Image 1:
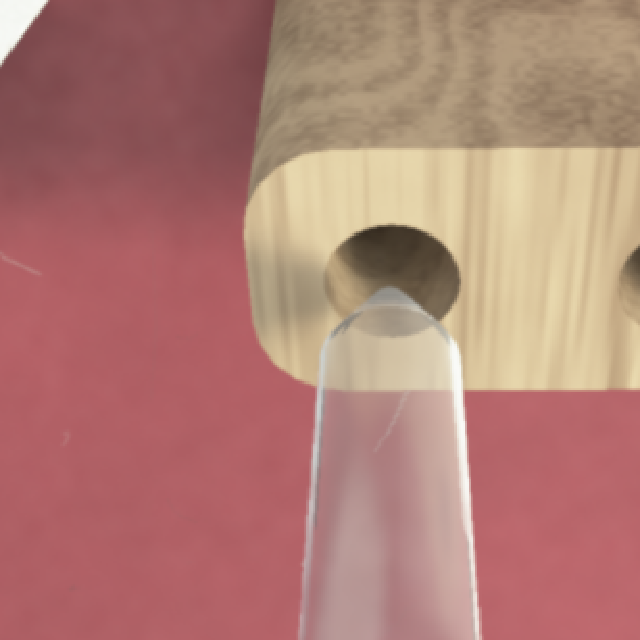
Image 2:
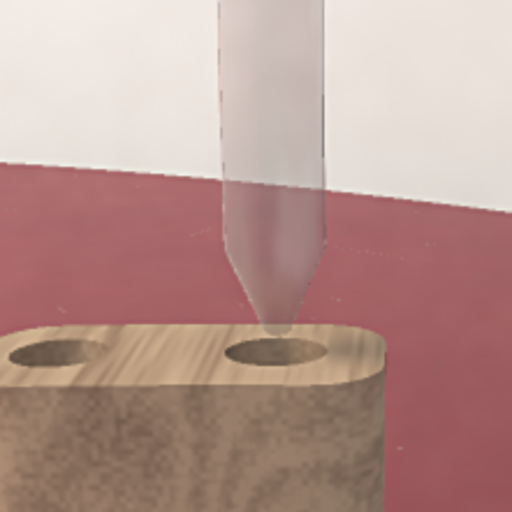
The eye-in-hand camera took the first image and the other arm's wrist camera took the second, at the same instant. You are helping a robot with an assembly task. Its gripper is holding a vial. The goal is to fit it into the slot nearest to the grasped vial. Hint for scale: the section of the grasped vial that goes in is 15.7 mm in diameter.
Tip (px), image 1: (389, 301)
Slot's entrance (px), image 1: (392, 283)
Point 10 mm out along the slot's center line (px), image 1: (391, 334)
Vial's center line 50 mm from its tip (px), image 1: (389, 589)
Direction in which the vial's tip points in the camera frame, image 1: [0.00, -0.66, 0.75]
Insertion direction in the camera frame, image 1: [0.01, -0.73, 0.68]
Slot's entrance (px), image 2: (276, 351)
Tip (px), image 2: (277, 331)
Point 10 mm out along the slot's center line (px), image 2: (275, 290)
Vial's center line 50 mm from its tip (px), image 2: (270, 16)
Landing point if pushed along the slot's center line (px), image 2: (278, 350)
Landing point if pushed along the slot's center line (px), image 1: (389, 285)
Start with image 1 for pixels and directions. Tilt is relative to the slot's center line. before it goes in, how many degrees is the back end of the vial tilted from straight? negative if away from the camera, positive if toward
+6°
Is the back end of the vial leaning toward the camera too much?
Yes
